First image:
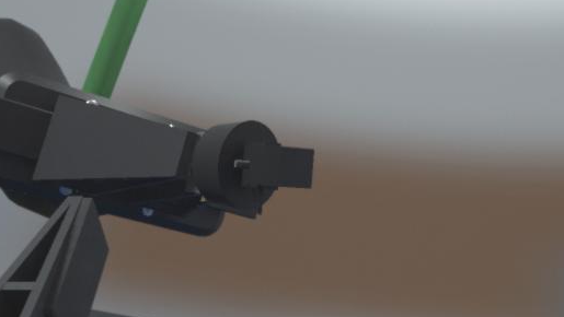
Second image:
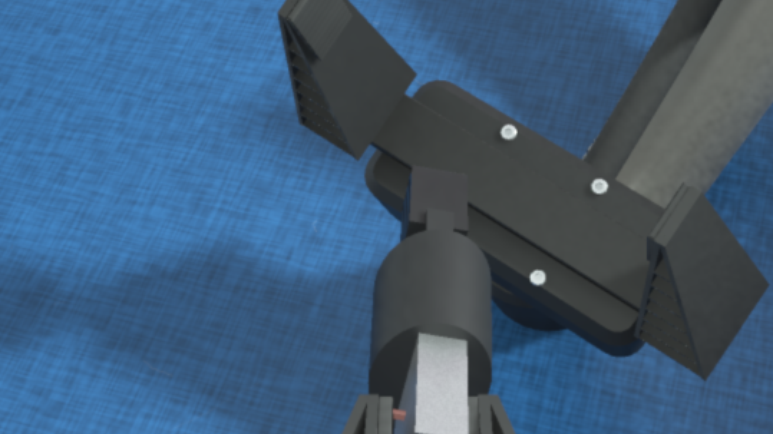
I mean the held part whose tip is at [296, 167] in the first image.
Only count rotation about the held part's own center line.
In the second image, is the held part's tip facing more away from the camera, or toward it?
away
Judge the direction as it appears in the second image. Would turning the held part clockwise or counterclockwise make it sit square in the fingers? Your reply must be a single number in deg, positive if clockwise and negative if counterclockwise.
-11
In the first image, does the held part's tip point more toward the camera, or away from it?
toward
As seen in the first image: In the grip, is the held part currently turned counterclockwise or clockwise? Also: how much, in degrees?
counterclockwise, 11°
